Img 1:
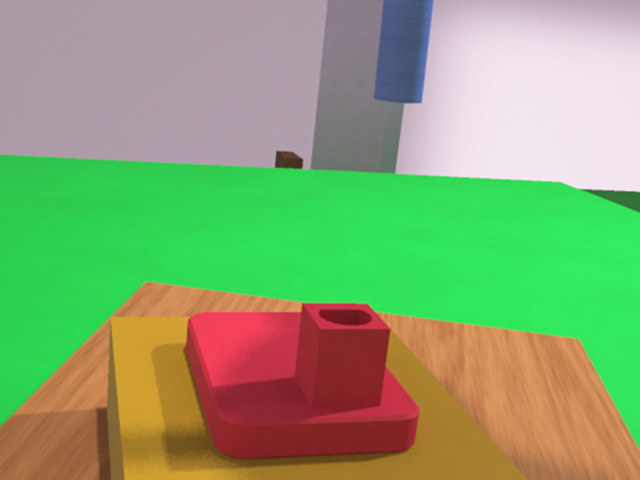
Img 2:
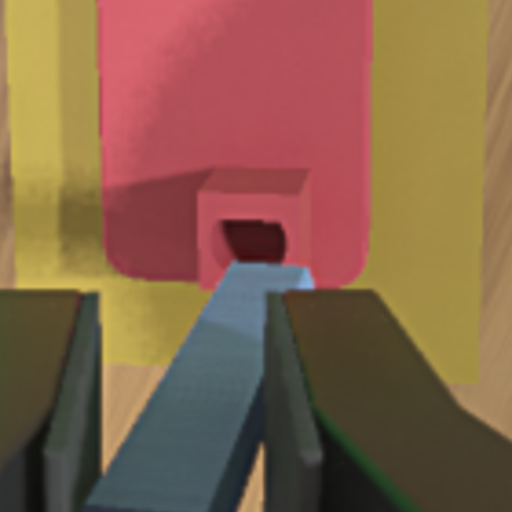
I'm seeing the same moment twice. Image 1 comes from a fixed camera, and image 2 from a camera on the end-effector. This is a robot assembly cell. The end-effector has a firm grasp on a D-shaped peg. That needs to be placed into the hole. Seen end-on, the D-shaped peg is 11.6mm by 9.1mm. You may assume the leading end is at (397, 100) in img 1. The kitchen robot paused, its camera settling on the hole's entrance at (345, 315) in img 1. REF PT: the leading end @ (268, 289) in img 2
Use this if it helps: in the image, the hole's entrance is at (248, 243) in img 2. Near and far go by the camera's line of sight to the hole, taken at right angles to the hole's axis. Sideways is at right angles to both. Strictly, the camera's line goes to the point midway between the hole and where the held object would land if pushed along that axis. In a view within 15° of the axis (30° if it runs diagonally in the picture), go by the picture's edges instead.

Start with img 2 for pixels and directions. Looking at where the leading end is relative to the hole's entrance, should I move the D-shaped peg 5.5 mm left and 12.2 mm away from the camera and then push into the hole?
Yes. It's already straight, so go ahead.
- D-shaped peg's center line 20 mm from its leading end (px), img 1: (406, 14)
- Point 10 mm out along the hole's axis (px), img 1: (349, 276)
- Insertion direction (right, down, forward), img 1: [-0.10, 0.96, 0.27]
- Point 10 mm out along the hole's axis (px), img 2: (239, 260)
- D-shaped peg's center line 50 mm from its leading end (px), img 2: (190, 454)
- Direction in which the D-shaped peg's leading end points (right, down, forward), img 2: [0.21, -0.16, 0.96]
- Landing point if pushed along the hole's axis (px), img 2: (307, 193)
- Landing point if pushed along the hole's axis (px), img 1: (371, 302)
